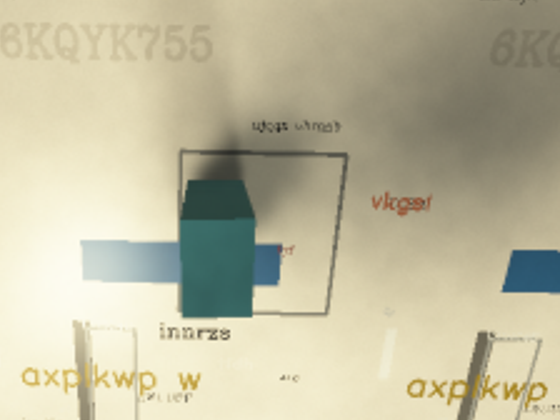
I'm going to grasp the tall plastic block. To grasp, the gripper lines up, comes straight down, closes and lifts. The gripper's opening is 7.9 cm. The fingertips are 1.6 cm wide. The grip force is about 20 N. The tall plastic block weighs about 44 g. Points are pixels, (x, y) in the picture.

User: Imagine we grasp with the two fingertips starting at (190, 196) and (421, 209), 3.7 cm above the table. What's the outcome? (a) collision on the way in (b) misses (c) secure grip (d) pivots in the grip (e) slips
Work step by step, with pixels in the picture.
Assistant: Way in: a finger hits the tall plastic block at (180, 243).
Answer: a
